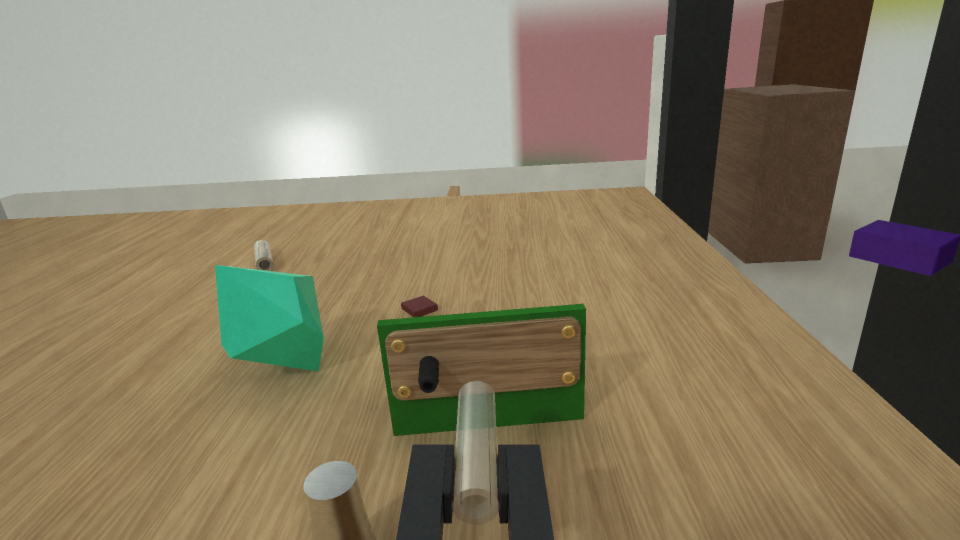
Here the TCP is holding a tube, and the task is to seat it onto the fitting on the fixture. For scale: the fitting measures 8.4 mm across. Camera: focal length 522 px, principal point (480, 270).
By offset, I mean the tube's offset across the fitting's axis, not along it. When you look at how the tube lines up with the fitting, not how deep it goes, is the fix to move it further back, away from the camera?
Yes
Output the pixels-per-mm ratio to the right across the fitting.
2.5
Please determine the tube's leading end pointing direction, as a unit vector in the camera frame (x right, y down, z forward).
[0.00, -0.38, 0.93]
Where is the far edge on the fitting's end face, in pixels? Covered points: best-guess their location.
(428, 393)
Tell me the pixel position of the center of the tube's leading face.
(476, 395)
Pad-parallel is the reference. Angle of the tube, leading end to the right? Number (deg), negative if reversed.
0
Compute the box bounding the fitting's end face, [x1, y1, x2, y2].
[419, 379, 436, 393]
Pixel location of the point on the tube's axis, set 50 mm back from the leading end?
(475, 501)
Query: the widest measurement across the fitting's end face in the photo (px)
17 px
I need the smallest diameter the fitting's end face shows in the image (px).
14 px
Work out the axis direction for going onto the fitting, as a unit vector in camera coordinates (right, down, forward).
[-0.06, -0.38, 0.92]
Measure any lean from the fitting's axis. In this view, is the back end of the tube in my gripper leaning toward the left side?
Yes
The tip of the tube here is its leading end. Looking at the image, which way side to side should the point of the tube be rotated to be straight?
Left
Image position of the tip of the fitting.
(428, 386)
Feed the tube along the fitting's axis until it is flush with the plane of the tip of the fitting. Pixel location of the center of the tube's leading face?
(475, 377)
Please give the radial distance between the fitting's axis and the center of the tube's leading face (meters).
0.0189 m
